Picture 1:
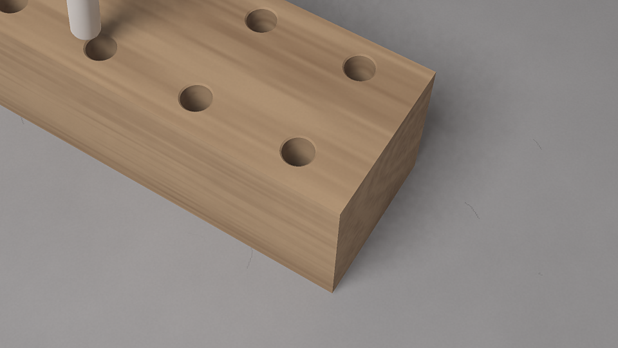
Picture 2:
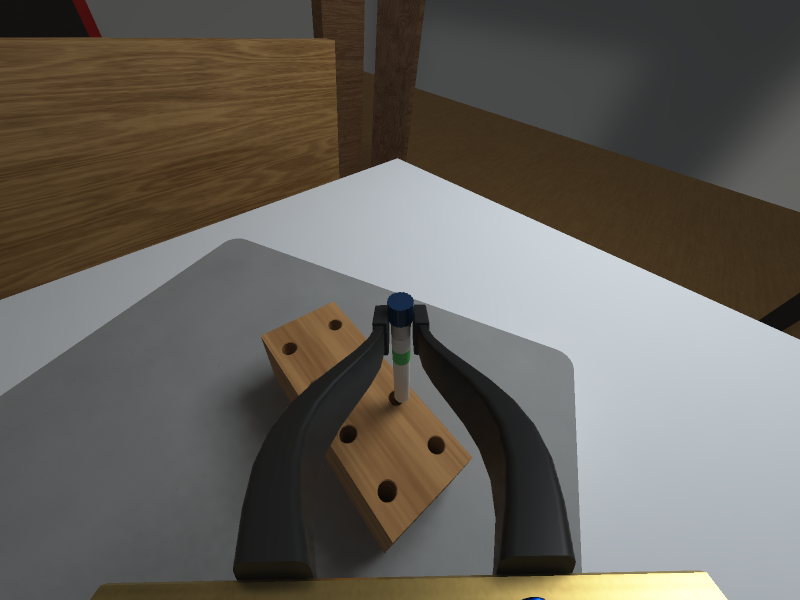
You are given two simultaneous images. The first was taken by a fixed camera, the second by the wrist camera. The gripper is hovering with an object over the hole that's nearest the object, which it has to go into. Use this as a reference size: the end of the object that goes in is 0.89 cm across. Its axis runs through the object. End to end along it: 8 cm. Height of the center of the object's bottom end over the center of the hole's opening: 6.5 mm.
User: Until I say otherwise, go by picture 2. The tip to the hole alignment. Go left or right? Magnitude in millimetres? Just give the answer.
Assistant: Left, 3.2 mm
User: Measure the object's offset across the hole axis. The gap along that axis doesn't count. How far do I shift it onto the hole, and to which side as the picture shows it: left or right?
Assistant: 3.2 mm to the left
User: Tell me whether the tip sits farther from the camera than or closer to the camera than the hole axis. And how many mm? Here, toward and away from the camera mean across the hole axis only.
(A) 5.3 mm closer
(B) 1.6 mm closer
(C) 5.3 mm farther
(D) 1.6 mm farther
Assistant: B
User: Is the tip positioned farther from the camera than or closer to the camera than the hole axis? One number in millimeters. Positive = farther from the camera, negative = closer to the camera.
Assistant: -1.6
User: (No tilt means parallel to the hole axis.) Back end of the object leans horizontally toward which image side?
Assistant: Left
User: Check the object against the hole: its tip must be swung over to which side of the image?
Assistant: Left
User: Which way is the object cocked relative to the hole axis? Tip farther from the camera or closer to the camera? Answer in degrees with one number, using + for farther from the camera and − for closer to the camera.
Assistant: 0
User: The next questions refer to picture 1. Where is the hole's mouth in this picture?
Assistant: (101, 47)
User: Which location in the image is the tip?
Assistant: (86, 29)
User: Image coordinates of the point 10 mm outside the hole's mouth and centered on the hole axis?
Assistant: (94, 25)
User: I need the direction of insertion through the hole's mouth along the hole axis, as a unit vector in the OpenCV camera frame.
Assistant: [-0.02, 0.52, 0.85]
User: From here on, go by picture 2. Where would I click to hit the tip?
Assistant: (402, 396)
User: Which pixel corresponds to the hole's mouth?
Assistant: (396, 397)
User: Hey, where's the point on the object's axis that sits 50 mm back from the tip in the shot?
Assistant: (401, 345)
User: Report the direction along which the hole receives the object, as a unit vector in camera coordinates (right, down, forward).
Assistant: [-0.11, 0.70, 0.71]
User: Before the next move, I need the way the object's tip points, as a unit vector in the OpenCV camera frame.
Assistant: [0.01, 0.72, 0.69]
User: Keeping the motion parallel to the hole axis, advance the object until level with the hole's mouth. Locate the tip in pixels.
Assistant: (400, 401)
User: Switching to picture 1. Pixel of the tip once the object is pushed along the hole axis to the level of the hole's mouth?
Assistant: (90, 43)
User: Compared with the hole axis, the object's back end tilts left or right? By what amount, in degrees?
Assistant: Right, 7 deg
